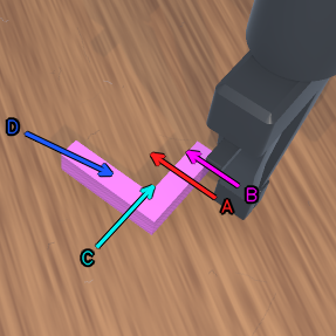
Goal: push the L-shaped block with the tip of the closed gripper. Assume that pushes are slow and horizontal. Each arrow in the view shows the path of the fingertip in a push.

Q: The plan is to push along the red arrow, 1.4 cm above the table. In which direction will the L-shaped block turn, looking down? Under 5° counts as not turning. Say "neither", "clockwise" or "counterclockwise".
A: counterclockwise
